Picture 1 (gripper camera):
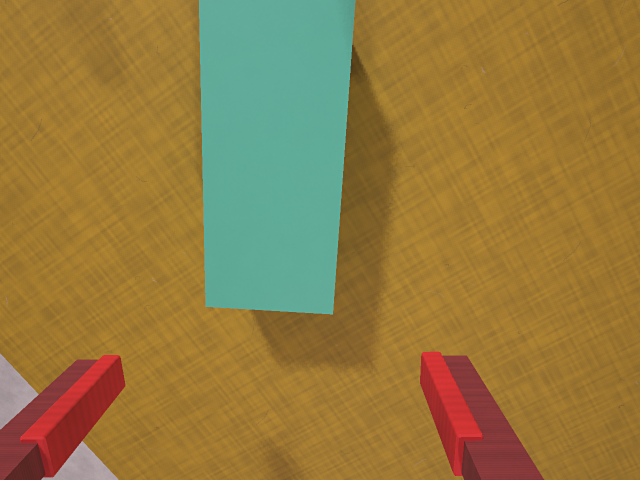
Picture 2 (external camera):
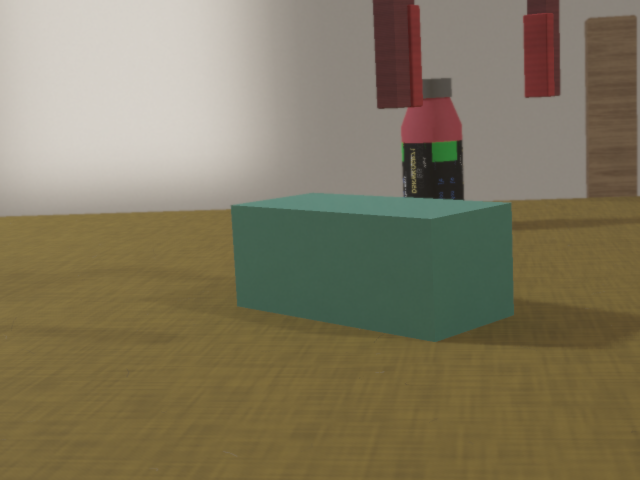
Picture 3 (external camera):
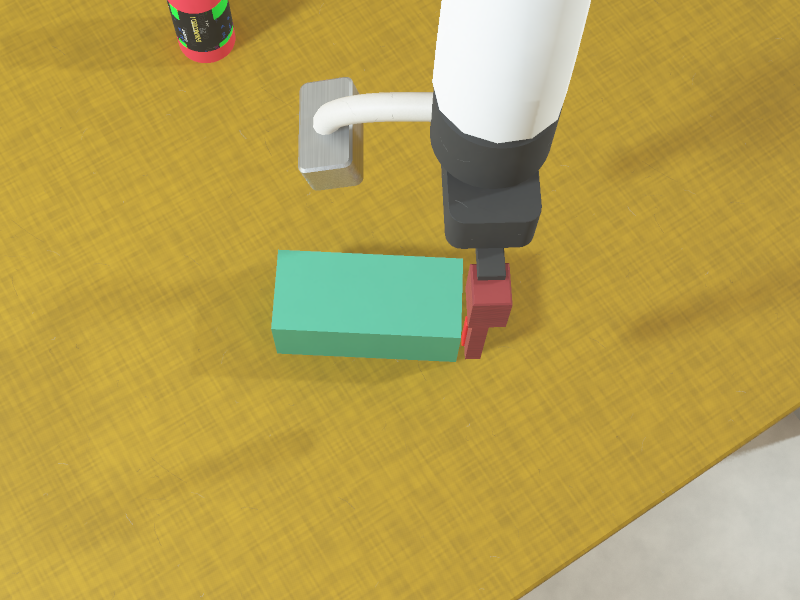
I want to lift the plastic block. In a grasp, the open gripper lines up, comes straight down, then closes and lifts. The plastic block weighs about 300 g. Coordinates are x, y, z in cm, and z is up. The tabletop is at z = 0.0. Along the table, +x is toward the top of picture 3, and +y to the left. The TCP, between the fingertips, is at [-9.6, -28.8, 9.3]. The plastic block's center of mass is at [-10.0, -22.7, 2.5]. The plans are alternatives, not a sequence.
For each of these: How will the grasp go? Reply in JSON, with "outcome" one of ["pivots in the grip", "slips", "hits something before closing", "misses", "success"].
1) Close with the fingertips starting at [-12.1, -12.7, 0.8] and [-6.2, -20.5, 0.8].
{"outcome": "slips"}
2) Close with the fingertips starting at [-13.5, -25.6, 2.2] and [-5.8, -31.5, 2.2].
{"outcome": "slips"}
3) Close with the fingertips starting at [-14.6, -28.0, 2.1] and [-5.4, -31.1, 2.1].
{"outcome": "slips"}
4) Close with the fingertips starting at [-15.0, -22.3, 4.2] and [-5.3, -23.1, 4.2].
{"outcome": "success"}
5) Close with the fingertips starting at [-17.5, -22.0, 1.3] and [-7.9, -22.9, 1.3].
{"outcome": "hits something before closing"}
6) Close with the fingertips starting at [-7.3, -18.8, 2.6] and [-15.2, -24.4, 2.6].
{"outcome": "hits something before closing"}
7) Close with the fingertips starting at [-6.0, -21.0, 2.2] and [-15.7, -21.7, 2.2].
{"outcome": "success"}
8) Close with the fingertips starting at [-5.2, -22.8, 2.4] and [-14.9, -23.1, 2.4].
{"outcome": "success"}
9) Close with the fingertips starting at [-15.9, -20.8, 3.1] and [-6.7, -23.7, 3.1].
{"outcome": "success"}
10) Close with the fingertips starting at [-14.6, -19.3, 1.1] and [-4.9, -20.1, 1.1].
{"outcome": "success"}
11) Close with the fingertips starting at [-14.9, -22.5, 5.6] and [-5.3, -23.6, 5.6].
{"outcome": "misses"}
